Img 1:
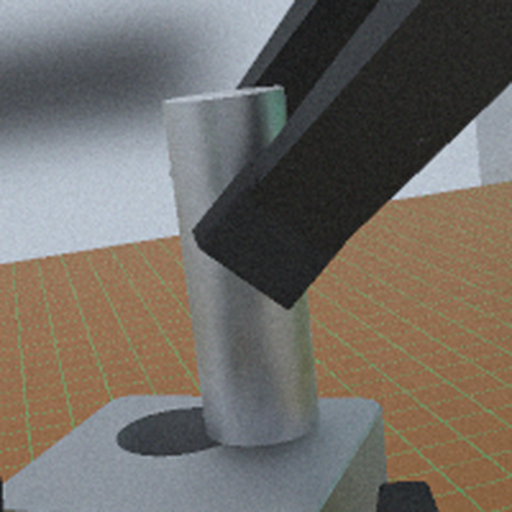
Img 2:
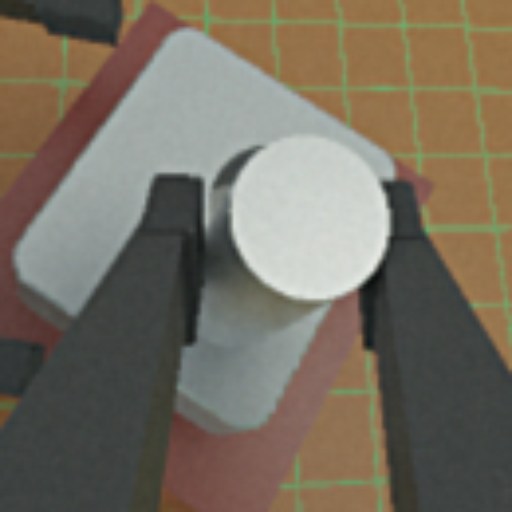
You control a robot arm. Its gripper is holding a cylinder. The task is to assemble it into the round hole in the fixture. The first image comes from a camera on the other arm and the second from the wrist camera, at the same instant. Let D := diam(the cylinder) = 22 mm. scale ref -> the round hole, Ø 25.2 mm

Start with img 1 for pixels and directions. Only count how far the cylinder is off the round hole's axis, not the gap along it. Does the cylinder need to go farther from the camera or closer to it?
Farther from the camera, by 5.0 mm.
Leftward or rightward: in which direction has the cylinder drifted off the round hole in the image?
Rightward
